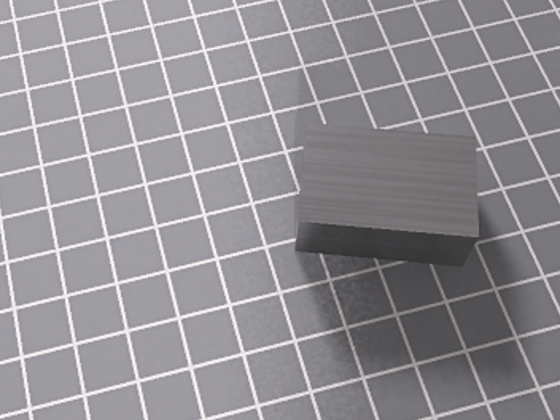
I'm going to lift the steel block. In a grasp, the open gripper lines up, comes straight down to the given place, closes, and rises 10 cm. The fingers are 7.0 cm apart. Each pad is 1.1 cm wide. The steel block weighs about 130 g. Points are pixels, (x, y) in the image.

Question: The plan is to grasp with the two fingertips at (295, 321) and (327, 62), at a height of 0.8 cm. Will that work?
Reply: Yes.
